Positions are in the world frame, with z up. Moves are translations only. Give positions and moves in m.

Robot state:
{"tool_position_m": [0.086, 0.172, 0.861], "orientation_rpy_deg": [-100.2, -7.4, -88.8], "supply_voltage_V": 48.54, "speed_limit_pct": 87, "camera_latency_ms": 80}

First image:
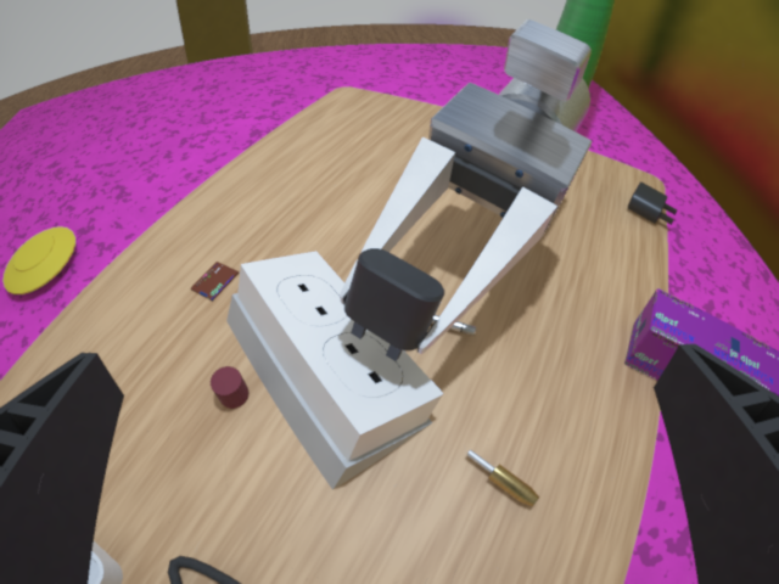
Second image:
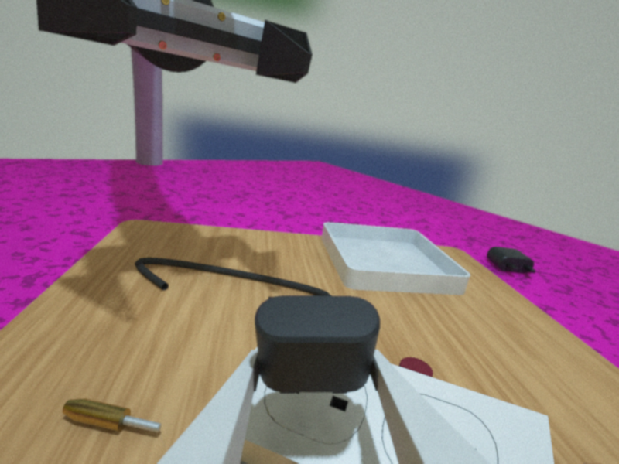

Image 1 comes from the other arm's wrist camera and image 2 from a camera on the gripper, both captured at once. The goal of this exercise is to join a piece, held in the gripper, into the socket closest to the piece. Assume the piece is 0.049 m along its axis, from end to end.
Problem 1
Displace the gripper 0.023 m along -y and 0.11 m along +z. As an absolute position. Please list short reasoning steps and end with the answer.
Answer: Now at [0.086, 0.172, 0.861]
Move by [0.000, -0.023, 0.110]
x: 0.086 + 0.000 = 0.086
y: 0.172 - 0.023 = 0.149
z: 0.861 + 0.110 = 0.971
So: [0.086, 0.149, 0.971]
